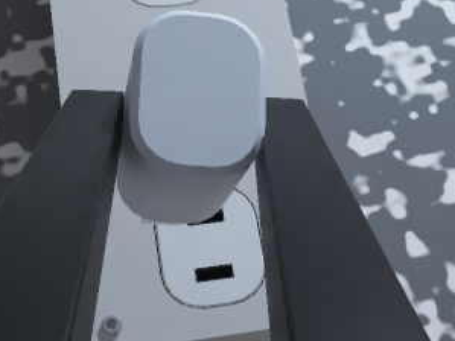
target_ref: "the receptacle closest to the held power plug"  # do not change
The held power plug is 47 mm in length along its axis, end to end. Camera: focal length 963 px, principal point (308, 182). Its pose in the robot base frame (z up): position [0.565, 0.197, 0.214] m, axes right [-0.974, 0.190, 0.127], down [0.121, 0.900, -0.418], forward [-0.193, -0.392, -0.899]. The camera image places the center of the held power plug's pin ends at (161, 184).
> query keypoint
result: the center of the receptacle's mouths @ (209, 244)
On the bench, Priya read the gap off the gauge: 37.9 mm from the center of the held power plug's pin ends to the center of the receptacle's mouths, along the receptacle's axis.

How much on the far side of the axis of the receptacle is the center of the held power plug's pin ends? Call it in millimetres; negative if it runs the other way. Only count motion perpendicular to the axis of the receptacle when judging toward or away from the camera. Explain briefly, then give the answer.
Leading end at (161, 184), receptacle at (209, 244)
Gap along the axis ≈ 37.9 mm
Pushed straight in, it lands at (163, 261)
Its miss has a component of 17.5 px closer to the camera
Scale that way ≈ 4.5 px/mm
Offset = 17.5 / 4.5 = 3.9 mm
So: -3.9
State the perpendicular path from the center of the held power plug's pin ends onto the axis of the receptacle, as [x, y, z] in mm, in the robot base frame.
[-9.9, -2.2, 0.0]
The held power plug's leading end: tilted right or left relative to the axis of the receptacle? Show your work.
Leading end at (161, 184)
30 mm back along its center line: (184, 130)
If it were straight, that would be at (159, 98)
The difference has a component of 25.8 px right
At about 7.05 px/mm, that's 25.8 / 7.05 = 3.7 mm
Its top leans asin(3.7 / 30) = 7° that way, so its leading end points left
So: Left
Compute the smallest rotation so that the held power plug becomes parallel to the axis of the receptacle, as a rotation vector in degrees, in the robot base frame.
[10, 5, 0]
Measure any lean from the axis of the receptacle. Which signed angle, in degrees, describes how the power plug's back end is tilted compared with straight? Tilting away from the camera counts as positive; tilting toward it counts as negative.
-9°
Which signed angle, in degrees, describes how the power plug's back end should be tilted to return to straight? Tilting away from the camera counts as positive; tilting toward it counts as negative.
+9°
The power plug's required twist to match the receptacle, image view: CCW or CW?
CCW
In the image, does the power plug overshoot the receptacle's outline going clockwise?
Yes.
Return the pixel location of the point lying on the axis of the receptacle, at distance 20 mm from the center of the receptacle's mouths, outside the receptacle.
(213, 207)
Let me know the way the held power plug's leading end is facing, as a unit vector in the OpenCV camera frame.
[-0.25, 0.26, 0.93]
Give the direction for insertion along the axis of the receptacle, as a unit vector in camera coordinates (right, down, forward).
[-0.13, 0.42, 0.90]
